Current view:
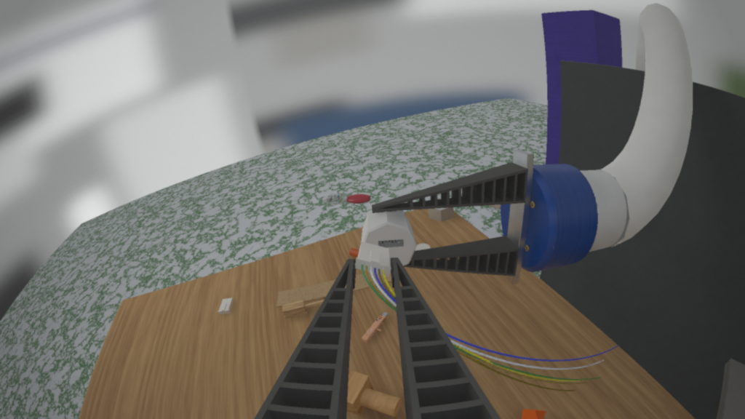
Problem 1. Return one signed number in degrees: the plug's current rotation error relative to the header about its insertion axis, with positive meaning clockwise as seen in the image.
19

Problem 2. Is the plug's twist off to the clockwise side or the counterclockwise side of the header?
clockwise

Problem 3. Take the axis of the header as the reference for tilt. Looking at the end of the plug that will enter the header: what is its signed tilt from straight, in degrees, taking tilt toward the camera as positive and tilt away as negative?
-5°

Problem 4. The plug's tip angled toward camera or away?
away

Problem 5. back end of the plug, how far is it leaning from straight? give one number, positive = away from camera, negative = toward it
-5°

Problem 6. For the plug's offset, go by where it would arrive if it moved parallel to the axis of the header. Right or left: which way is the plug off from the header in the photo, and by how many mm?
Left, 10 mm

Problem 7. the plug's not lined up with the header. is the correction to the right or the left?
to the right

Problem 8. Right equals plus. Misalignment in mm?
-10 mm

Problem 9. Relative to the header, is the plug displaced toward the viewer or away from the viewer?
Toward the viewer

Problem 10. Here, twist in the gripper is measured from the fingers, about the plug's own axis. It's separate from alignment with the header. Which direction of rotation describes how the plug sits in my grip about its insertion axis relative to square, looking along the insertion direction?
Clockwise
